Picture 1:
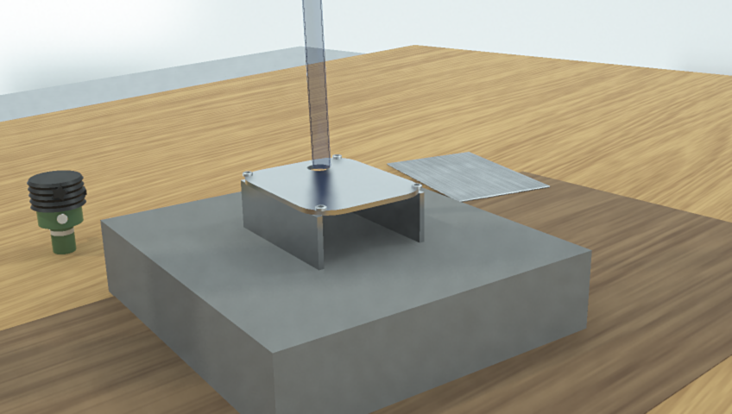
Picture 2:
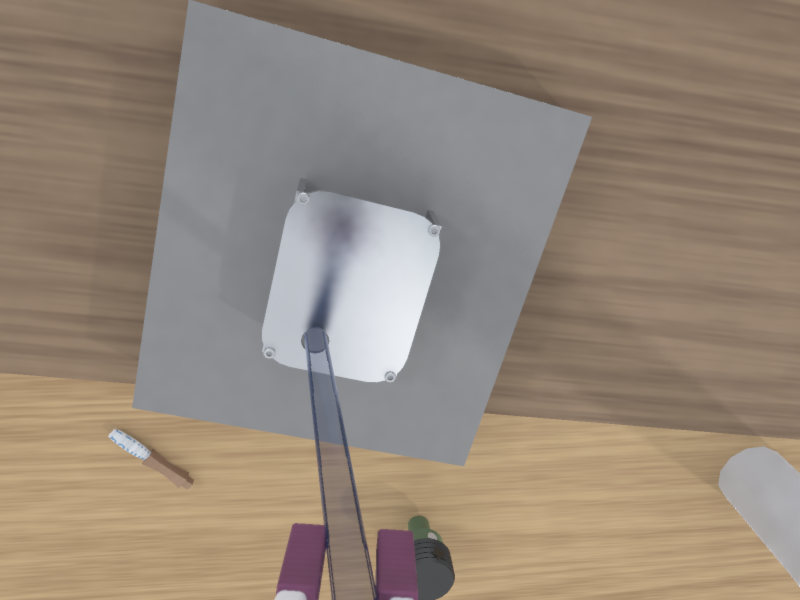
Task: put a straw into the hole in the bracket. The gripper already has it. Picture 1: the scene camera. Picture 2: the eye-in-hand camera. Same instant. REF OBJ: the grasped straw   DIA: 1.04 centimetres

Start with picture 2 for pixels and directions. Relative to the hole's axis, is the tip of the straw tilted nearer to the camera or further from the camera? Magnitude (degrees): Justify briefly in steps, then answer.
If it were straight, the straw would be seen about 26° from end-on
It's seen about 22° from end-on
Its back end leans 26 - 22 = 4° nearer to the camera, so its tip points further from the camera
Final answer: Further, 4°
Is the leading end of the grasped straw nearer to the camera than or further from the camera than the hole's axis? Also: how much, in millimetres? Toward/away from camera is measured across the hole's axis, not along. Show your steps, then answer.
Picture 2: tip at [315, 336], hole at [315, 340]
Picture 1: tip at [321, 166], hole at [318, 167]
Let g be the gap along the axis, d the offset away from picture 2's camera, and s the offset to the right in picture 2
s ≈ -0.1 mm
In picture 2 it looks -1.9 mm out along the axis: 0.44 g + 0.9 d = -1.9
In picture 1 it looks 0.8 mm out along the axis: 0.96 g + 0.21 d - 0.17 s = 0.8
Solving: g = 1.4 mm, d = -2.8 mm
Final answer: Nearer, 2.8 mm
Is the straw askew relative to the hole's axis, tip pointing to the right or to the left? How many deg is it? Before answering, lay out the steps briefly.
Tip at [315, 336]
50 mm back along its center line: [322, 384]
If it were straight, that would be at [310, 391]
The difference has a component of 11.2 px to the right
At about 2.57 px/mm, that's 11.2 / 2.57 = 4.4 mm
Its back end leans asin(4.4 / 50) = 5° that way, so its tip points to the left
Final answer: Left, 5°
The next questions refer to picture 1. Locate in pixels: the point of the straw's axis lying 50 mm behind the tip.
[316, 79]
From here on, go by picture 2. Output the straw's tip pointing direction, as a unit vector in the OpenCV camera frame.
[-0.18, -0.32, 0.93]
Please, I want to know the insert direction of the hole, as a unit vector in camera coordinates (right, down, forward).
[-0.09, -0.38, 0.92]
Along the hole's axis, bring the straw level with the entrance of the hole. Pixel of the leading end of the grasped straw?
[315, 335]
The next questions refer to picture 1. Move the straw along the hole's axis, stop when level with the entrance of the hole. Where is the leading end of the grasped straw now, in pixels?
[321, 168]
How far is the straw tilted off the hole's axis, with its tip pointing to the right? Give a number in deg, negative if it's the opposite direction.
1
